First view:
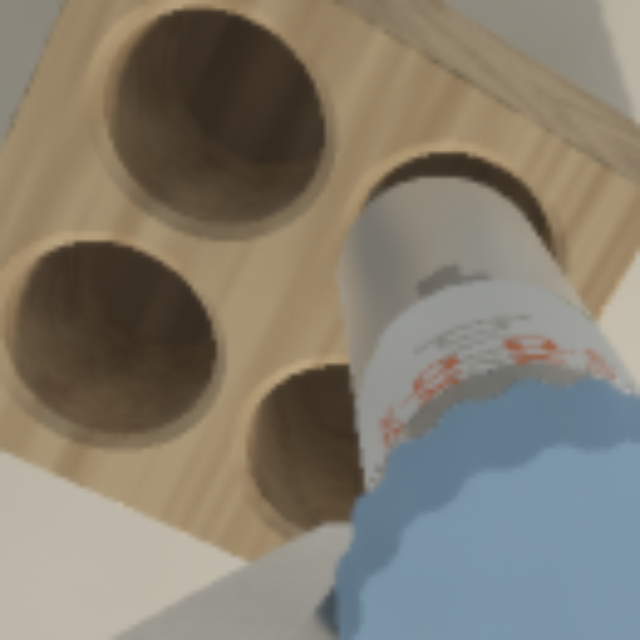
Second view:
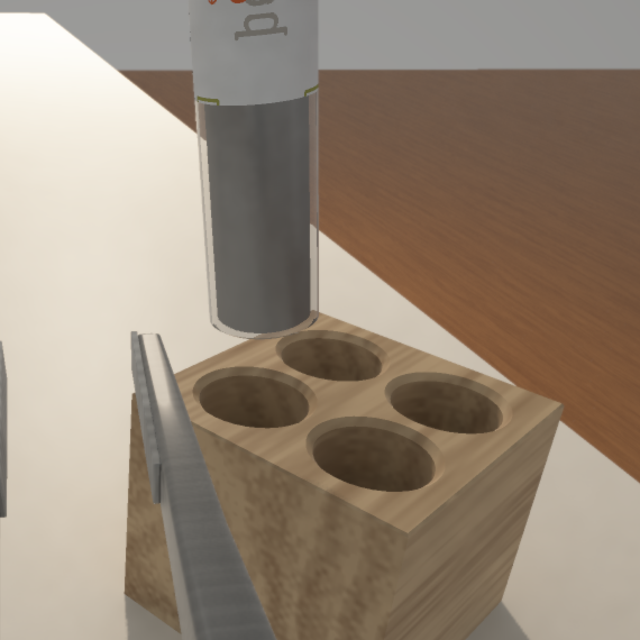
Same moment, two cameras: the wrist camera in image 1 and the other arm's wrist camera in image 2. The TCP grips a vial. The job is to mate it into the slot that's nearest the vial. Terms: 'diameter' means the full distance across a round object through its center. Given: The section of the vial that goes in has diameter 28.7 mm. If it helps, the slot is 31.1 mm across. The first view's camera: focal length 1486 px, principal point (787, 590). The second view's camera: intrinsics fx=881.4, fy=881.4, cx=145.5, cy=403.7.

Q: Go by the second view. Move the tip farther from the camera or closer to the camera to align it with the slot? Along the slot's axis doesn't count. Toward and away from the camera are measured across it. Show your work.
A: The second view: tip at (263, 318), slot at (254, 395)
The first view: tip at (444, 279), slot at (454, 256)
Let g be the gap along the axis, d the offset away from the second view's camera, and s the offset to the right in the second view
s ≈ 0.1 mm
In the second view it looks 20.4 mm out along the axis: 0.88 g + 0.48 d = 20.4
In the first view it looks 3.4 mm out along the axis: 0.24 g + 0.93 d + 0.28 s = 3.4
Solving: g = 24.7 mm, d = -2.7 mm
Answer: farther
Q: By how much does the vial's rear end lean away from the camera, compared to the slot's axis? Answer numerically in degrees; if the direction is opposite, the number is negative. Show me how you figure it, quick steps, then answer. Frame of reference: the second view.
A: If it were straight, the vial would be seen about 66° from end-on
It's seen about 67° from end-on
Its rear end leans 67 - 66 = 1° farther from the camera, so its tip points closer to the camera
Answer: 1
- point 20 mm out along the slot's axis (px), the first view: (449, 290)
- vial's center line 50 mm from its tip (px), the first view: (487, 391)
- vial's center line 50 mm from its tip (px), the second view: (257, 125)
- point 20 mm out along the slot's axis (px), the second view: (262, 331)
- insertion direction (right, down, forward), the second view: [-0.04, 0.86, 0.50]
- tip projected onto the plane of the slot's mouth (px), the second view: (254, 400)
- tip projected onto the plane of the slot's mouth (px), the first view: (451, 237)
